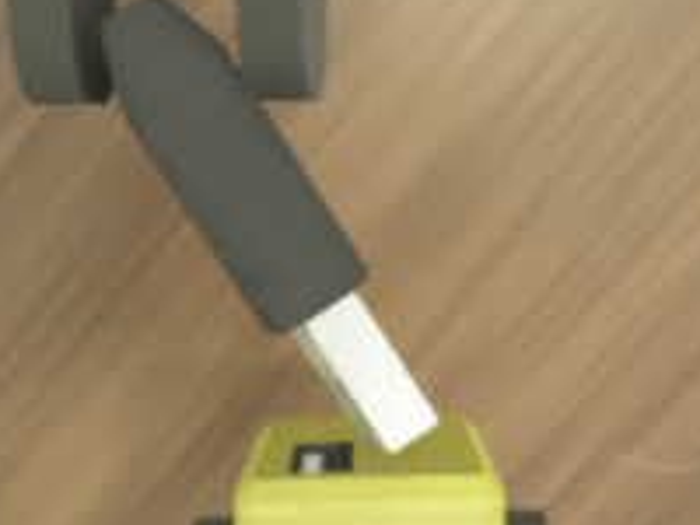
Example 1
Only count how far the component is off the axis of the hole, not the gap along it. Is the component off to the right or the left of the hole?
It's off to the right.
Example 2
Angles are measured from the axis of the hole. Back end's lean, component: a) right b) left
b
